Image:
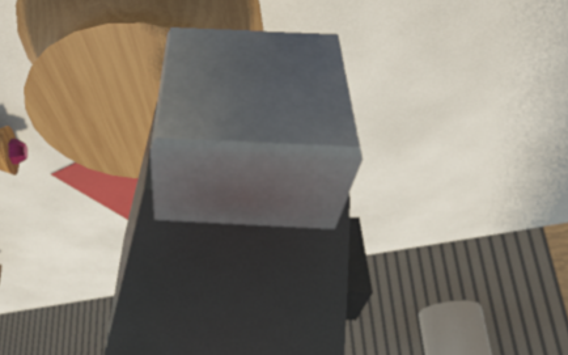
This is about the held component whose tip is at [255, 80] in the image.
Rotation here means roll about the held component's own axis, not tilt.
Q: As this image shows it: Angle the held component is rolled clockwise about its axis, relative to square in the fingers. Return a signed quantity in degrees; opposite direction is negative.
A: 4
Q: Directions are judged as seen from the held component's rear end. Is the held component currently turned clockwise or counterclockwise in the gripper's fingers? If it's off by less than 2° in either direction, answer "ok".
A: counterclockwise
